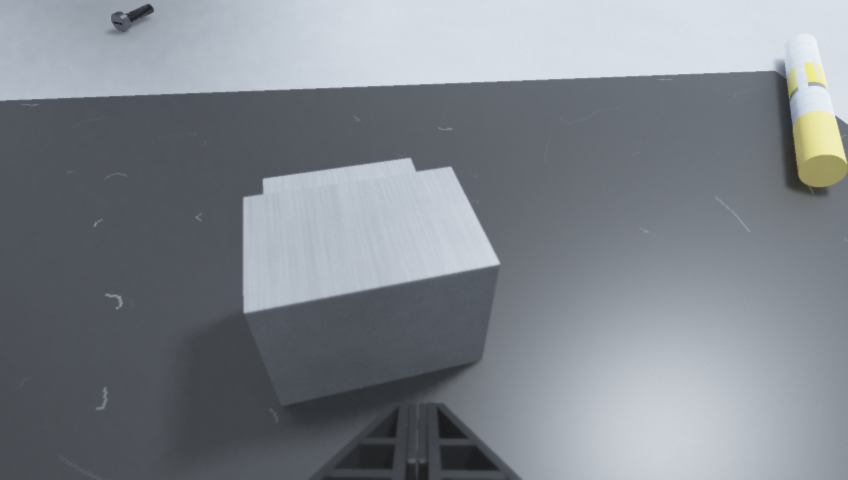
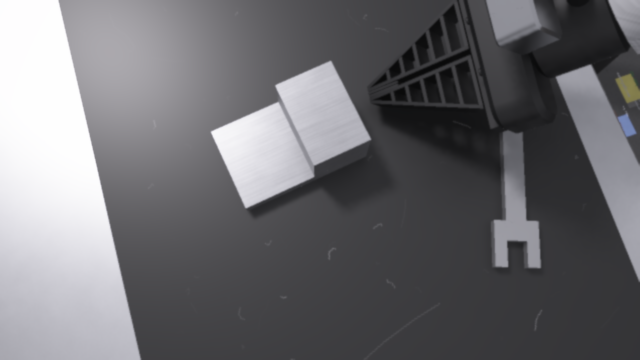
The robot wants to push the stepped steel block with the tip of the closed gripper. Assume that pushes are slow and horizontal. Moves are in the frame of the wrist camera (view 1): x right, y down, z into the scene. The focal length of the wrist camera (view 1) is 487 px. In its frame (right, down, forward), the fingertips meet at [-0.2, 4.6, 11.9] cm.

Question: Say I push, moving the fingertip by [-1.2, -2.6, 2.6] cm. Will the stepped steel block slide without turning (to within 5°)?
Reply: Yes

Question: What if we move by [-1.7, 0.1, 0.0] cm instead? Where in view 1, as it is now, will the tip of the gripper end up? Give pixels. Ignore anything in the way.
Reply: [348, 432]
